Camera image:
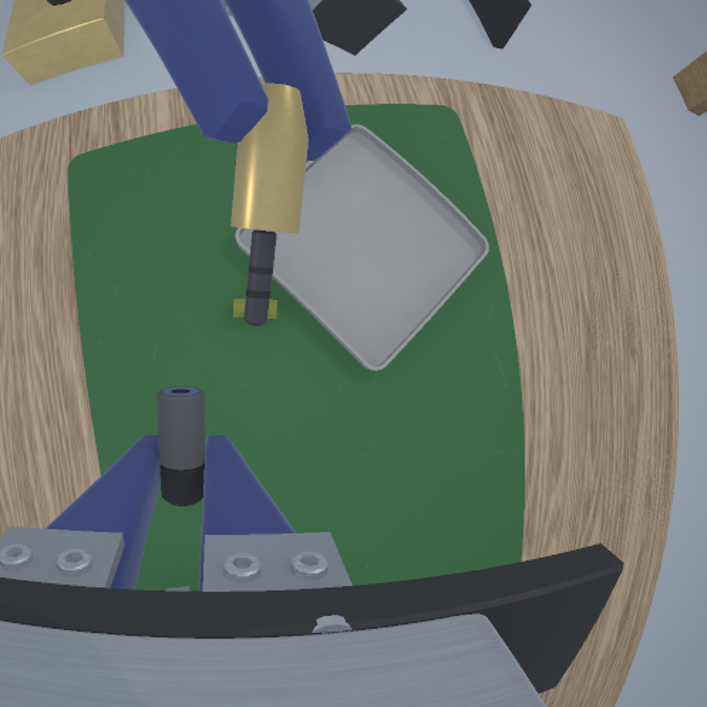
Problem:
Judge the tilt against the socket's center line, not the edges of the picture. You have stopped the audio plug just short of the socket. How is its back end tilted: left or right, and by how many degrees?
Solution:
Right, 4°
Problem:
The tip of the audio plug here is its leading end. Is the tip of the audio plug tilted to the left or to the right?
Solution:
The tip is tilted to the left.
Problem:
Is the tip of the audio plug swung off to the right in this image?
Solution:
No.
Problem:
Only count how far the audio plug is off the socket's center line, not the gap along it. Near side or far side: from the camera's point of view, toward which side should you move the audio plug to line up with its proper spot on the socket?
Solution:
Far side
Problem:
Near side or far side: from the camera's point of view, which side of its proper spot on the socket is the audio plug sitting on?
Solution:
Near side
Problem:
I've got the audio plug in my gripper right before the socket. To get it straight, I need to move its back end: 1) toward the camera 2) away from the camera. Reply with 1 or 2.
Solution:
2
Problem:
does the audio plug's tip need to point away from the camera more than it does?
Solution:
no
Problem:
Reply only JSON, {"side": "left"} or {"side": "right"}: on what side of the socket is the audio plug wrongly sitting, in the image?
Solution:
{"side": "right"}
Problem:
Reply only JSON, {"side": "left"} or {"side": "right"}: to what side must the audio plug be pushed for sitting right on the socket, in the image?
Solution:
{"side": "left"}
